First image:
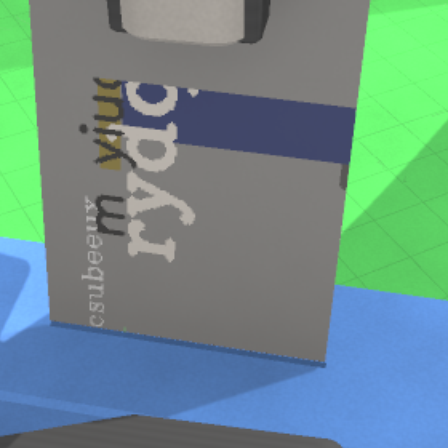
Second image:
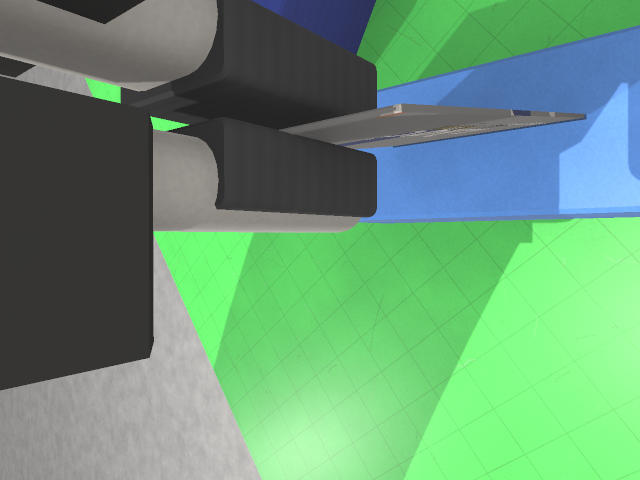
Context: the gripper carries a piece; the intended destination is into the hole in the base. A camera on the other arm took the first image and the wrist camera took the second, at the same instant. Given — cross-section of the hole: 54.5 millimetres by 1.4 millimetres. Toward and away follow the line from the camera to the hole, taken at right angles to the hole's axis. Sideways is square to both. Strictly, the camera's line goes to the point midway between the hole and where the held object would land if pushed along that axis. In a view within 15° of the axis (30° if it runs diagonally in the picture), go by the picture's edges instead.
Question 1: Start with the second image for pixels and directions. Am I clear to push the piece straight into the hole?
No. Tilt the piece's tail end 9 degrees toward the top of the picture and 5 degrees further from the camera, pivoting on its leading end. Then slide it straight in.
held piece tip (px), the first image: (185,340)
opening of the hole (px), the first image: (185,344)
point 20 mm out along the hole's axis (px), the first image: (183,269)
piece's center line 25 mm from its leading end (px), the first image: (188,228)
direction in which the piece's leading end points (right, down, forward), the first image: [-0.04, 0.83, 0.55]
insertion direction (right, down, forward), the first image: [-0.01, 0.72, 0.69]
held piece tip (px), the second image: (475,132)
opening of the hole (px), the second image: (476,132)
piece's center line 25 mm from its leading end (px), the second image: (433,134)
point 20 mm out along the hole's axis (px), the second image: (444,119)
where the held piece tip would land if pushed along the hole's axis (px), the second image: (476,132)
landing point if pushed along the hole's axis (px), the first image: (185,344)
